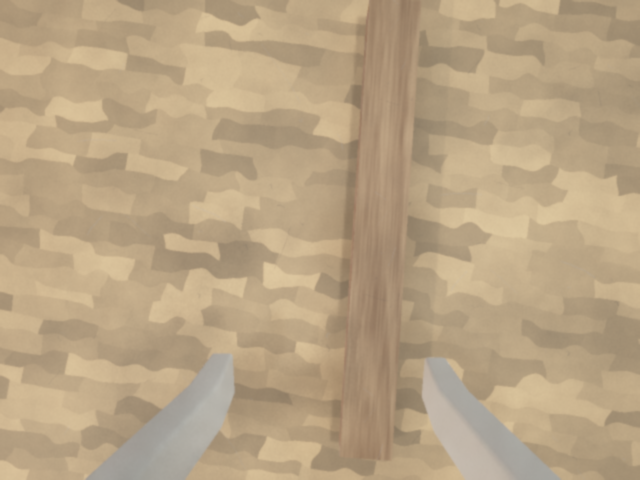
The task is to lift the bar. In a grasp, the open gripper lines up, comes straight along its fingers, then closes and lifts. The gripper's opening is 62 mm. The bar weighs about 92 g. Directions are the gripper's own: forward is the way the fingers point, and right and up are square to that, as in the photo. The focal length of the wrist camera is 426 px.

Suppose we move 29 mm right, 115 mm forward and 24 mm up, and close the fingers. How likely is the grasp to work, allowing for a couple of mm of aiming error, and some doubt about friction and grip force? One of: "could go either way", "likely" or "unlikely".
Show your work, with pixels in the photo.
Open fingertips: (326, 226) and (435, 227)
Their height above the table: 10 mm
Way in: clear.
The fingers overlap it by 14 mm from their tips.
Width at the pads: 28 mm
Once gripped, the pads press on it head-on.
Weight: about 92 g
Center of mass: (378, 229)
The pads can hold that.
Answer: likely
